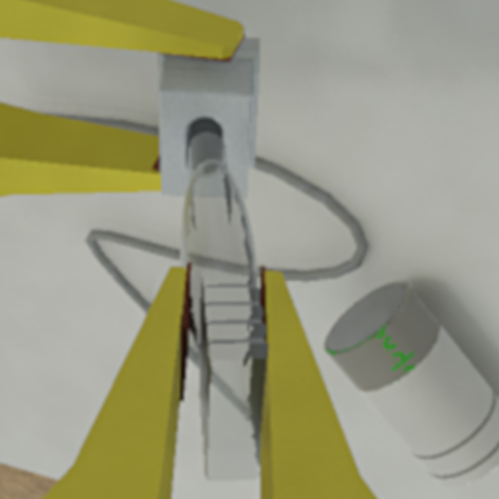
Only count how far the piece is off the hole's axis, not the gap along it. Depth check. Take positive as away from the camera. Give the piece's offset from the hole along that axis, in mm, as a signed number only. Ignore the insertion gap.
-1.5
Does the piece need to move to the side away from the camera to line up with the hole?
Yes
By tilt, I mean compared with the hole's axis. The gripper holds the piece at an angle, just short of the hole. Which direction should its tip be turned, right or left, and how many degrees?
Right, 5 degrees
